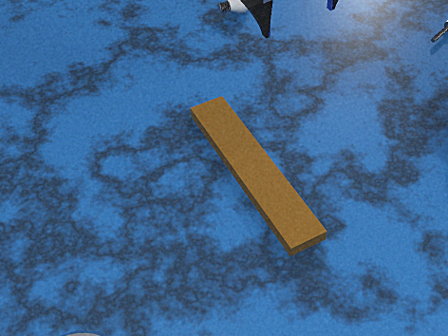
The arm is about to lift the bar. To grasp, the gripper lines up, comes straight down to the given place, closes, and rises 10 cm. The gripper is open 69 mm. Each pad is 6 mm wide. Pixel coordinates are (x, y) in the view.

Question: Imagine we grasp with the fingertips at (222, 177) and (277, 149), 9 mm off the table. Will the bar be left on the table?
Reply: No.
